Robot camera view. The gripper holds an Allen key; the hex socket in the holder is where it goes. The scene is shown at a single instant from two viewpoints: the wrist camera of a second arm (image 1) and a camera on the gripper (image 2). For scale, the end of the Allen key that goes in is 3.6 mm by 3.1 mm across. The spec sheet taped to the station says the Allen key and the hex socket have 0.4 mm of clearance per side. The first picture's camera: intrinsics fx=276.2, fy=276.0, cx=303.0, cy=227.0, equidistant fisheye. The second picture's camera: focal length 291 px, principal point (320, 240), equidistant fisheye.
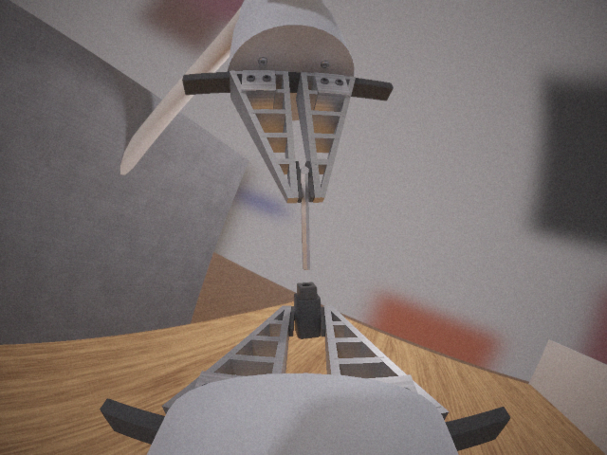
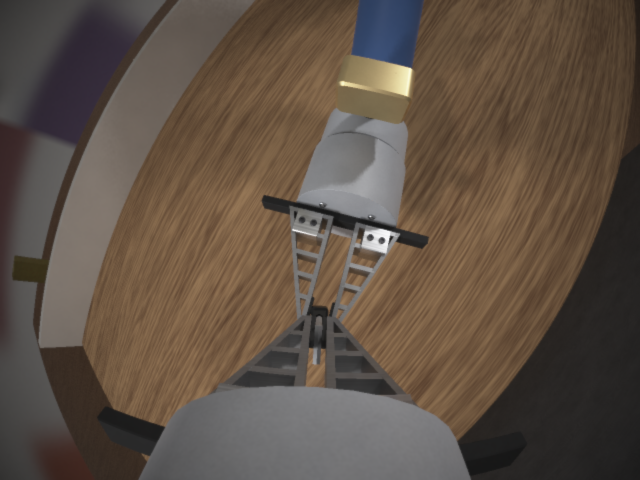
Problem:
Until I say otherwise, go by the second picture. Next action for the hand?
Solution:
It's lined up and straight, so guide it straight in.

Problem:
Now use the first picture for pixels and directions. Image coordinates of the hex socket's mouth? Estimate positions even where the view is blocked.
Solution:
(306, 284)

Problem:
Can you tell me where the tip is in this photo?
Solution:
(306, 269)

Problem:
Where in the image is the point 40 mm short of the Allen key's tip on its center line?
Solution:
(304, 177)

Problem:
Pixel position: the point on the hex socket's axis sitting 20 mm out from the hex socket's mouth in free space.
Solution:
(305, 240)

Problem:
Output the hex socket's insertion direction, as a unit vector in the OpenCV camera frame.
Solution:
[0.02, 1.00, 0.08]

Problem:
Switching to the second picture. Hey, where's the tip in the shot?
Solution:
(319, 318)

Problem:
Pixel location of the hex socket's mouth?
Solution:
(319, 317)

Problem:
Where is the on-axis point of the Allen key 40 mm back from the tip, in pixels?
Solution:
(318, 328)

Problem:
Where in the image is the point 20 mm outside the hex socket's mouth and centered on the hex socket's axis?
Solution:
(318, 321)

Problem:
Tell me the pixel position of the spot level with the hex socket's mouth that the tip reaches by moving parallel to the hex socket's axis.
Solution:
(319, 317)

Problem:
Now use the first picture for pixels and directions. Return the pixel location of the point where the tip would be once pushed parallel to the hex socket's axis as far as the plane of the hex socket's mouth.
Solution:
(306, 284)

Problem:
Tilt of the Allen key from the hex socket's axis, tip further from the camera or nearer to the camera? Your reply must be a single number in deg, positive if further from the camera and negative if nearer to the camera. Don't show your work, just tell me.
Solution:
0.0
